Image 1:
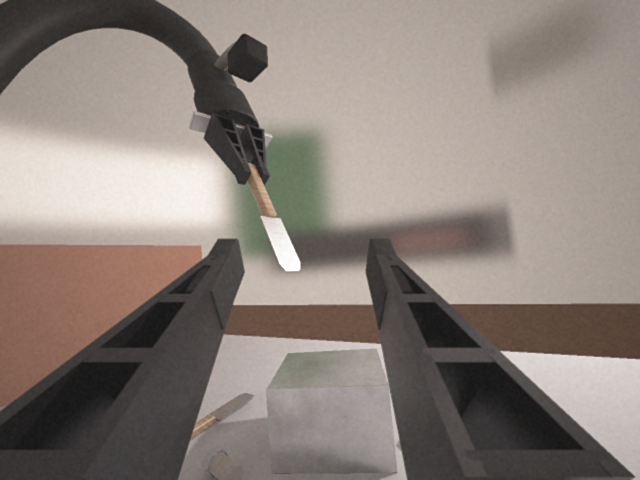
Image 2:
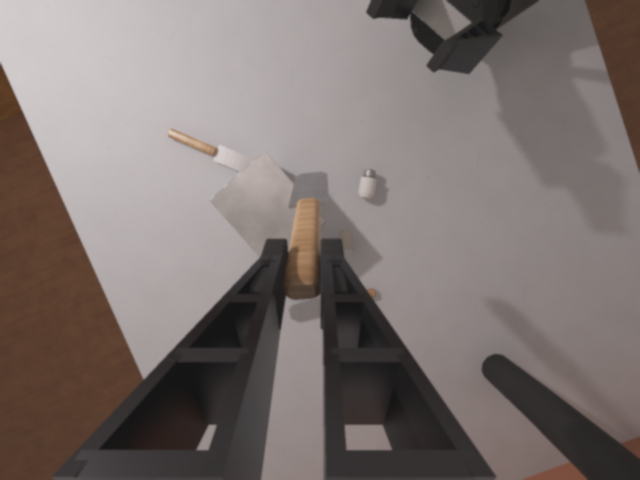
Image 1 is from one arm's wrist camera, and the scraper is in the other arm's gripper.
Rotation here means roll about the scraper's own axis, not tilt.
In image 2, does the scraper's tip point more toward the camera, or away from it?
Away

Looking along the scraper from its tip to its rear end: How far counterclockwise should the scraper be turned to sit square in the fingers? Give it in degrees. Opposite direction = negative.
5.8
